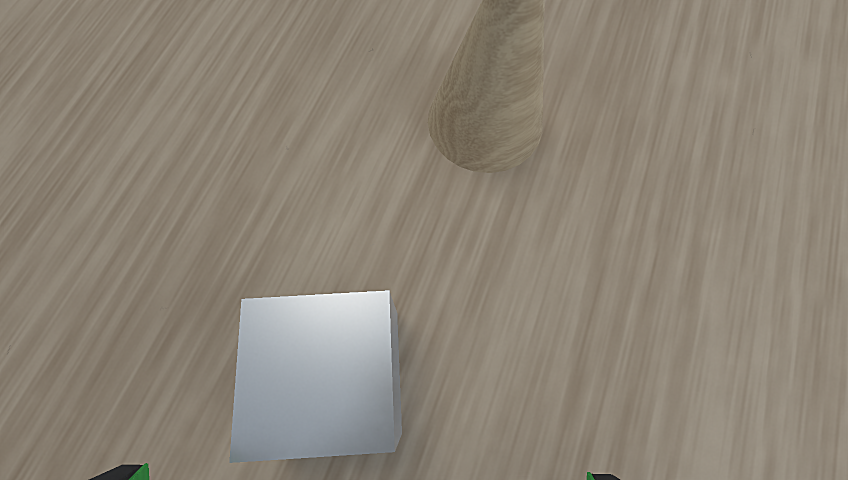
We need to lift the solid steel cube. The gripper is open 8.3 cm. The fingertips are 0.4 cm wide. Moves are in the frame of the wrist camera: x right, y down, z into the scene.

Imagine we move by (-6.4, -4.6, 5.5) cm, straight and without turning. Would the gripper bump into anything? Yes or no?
Yes

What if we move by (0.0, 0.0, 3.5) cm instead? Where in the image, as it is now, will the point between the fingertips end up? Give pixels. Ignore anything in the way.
(384, 406)
